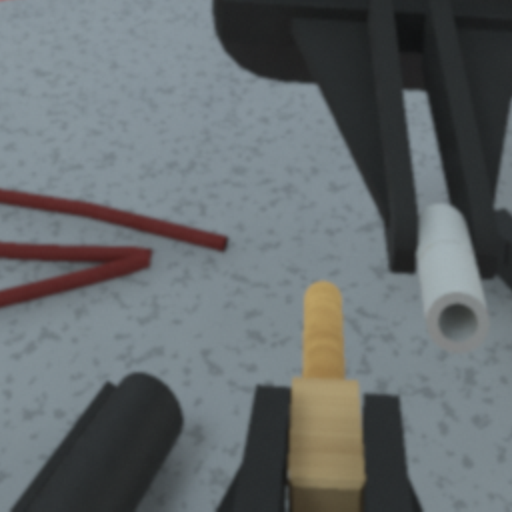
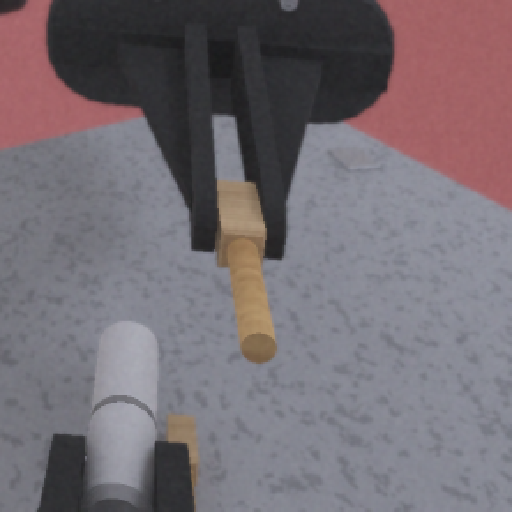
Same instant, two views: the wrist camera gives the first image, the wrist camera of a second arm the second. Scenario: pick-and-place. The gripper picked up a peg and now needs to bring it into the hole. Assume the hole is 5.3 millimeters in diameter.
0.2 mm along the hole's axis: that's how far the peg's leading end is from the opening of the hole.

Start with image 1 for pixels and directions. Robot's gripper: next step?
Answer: Tilt the peg's rear end 2° left, pivoting on its tip. Shift the peg 18 mm right and 4 mm away from the camera. Then push it straight in.
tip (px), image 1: x=323, y=299
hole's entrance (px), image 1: x=457, y=322
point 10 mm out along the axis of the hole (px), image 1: x=468, y=375
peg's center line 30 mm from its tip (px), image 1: x=325, y=486
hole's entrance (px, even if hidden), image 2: x=128, y=346
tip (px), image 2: x=258, y=348
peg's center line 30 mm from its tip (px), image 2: x=234, y=210
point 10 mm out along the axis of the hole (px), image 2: x=132, y=293
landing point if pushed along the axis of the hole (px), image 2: x=259, y=349
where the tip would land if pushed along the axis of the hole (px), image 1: x=323, y=298
